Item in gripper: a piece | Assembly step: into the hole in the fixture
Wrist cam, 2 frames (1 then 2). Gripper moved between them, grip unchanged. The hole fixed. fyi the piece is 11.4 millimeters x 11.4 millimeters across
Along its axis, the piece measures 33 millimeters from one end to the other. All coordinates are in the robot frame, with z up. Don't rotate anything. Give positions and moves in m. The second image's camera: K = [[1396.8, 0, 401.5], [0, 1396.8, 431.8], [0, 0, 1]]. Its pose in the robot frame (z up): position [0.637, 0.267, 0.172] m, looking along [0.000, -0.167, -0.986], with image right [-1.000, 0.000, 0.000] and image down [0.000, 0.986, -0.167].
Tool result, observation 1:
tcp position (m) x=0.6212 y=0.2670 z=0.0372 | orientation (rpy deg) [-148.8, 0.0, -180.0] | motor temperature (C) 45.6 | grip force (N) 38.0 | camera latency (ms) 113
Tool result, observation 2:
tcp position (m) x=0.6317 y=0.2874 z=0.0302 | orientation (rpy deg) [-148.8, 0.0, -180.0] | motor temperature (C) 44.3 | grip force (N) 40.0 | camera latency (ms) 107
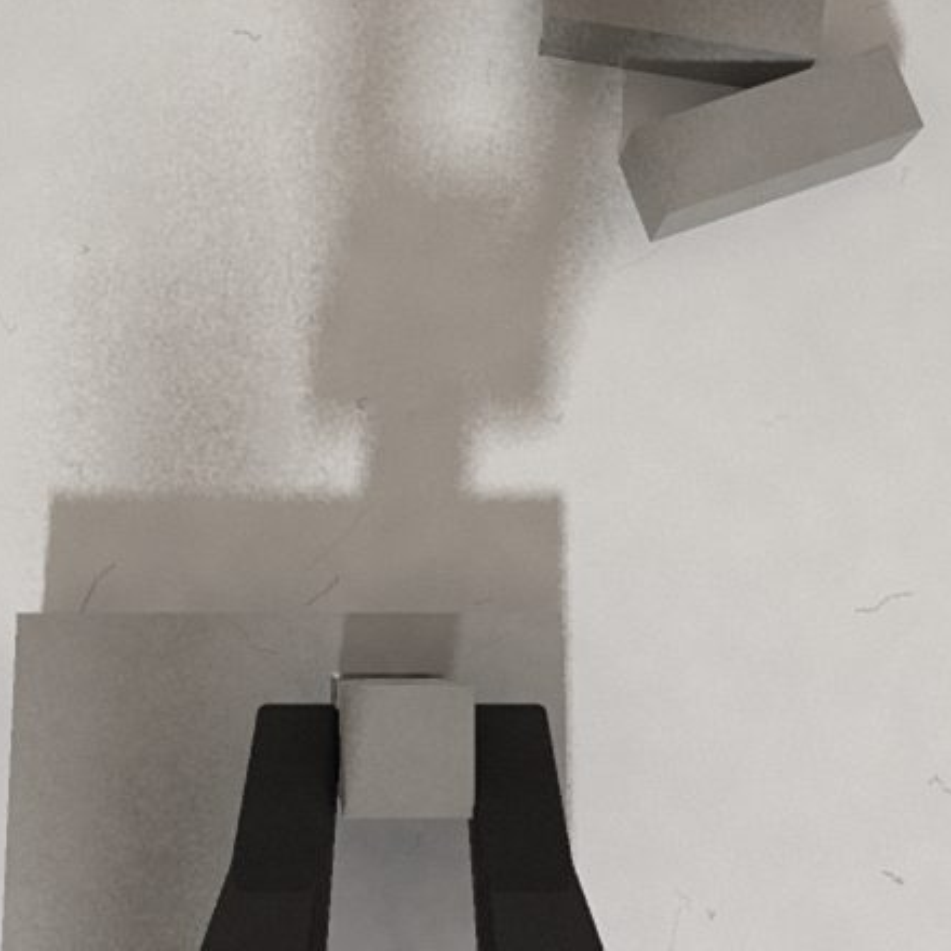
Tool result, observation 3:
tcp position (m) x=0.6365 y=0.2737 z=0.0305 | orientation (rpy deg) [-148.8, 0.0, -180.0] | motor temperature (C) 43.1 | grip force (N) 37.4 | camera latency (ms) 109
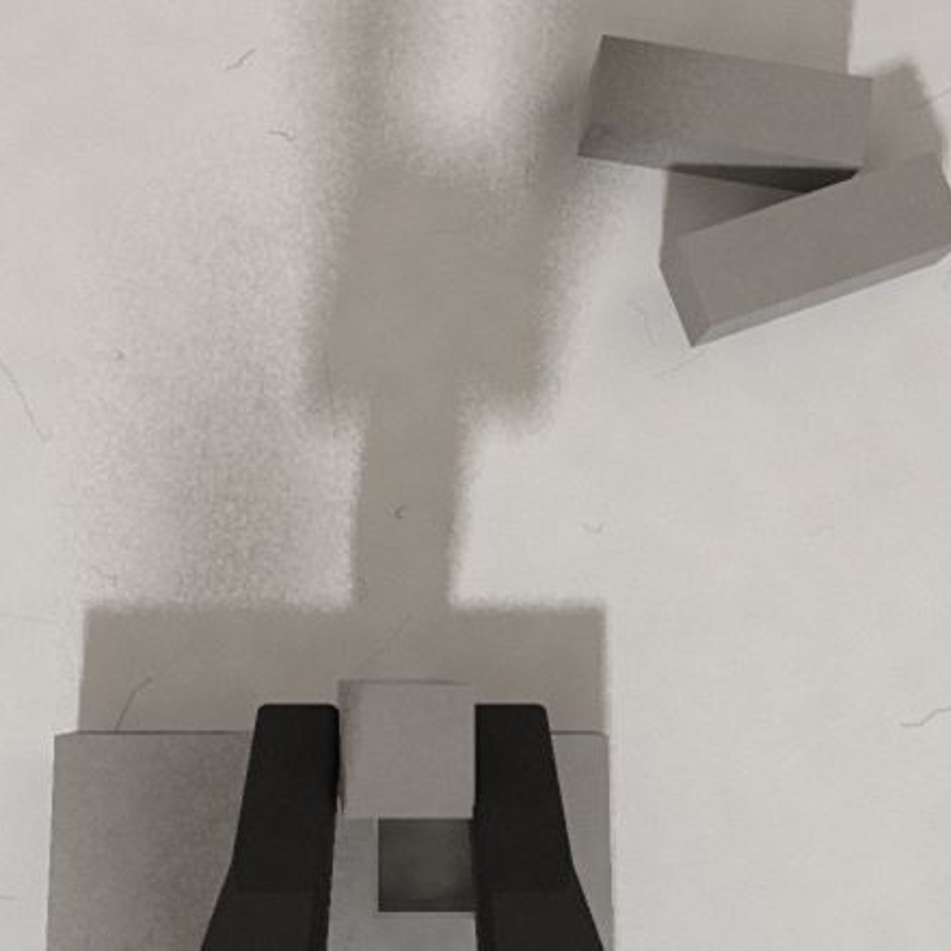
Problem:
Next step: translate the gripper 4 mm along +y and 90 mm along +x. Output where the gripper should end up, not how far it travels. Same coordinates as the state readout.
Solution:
x=0.7265 y=0.2777 z=0.0305
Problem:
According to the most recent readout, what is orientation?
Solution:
[-148.8, 0.0, -180.0]
